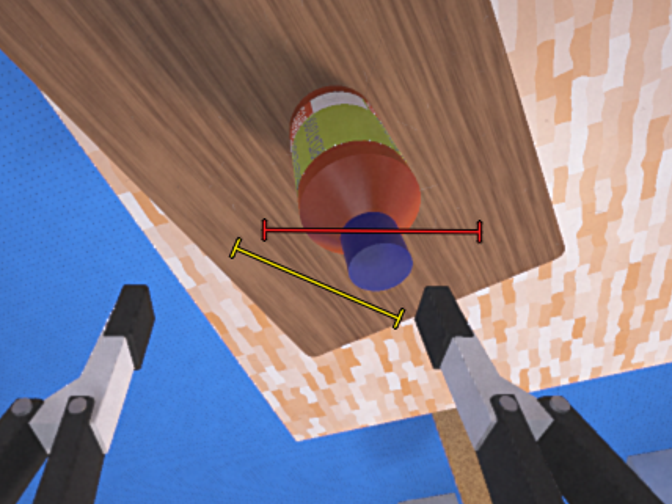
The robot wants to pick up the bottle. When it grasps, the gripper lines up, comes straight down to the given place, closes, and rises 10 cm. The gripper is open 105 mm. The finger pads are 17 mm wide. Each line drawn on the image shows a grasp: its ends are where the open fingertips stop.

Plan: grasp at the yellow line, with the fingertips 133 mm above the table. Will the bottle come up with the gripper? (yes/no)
no
